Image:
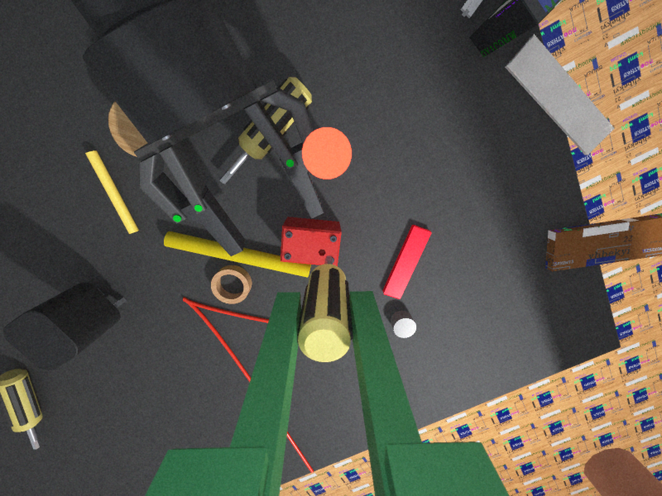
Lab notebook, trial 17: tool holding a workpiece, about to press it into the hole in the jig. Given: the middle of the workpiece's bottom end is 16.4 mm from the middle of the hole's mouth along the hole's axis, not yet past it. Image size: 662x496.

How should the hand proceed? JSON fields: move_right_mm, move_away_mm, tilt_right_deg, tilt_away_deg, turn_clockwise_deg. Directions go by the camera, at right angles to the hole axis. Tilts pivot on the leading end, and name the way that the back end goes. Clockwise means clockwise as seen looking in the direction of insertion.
{"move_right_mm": -4.8, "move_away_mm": 1.1, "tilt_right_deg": 2, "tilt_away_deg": -3, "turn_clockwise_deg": 6}
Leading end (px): (328, 258)
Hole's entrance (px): (322, 252)
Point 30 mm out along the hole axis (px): (321, 267)
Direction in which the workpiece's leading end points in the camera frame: [0.01, -0.35, 0.94]
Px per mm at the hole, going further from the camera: 1.3
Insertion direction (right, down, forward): [-0.02, -0.31, 0.95]
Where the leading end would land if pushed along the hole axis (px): (328, 251)
